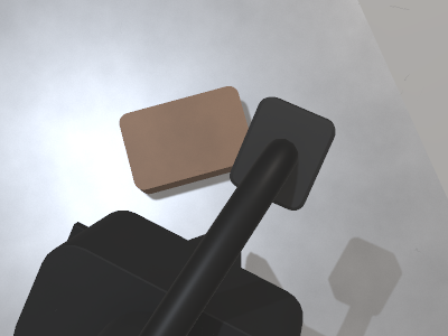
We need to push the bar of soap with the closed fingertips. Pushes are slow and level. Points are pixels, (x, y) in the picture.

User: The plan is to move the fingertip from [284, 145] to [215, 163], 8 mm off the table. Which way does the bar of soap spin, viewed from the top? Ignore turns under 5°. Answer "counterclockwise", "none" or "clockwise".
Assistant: clockwise
